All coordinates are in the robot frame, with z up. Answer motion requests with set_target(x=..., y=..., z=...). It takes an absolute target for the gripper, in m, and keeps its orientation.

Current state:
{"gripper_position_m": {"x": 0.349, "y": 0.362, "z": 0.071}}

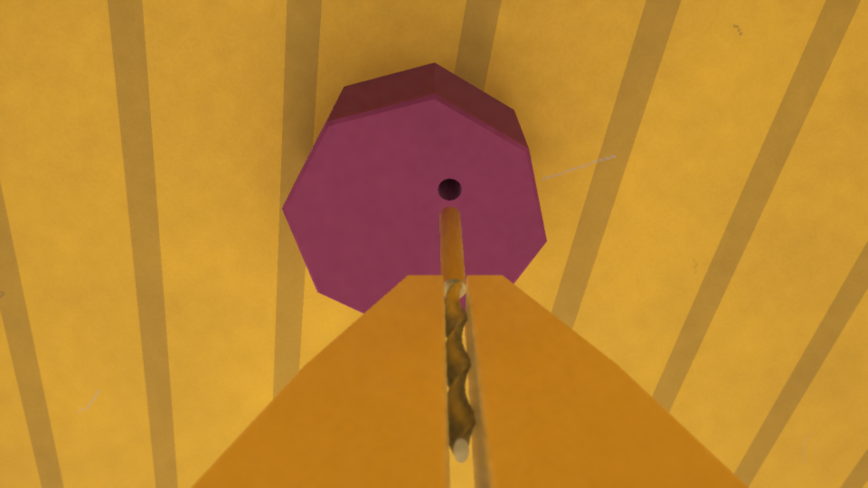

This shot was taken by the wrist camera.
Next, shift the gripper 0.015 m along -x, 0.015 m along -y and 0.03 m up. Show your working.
Now at {"x": 0.349, "y": 0.362, "z": 0.071}
Move by {"x": -0.015, "y": -0.015, "z": 0.030}
x: 0.349 - 0.015 = 0.334
y: 0.362 - 0.015 = 0.347
z: 0.071 + 0.030 = 0.101
=> set_target(x=0.334, y=0.347, z=0.101)
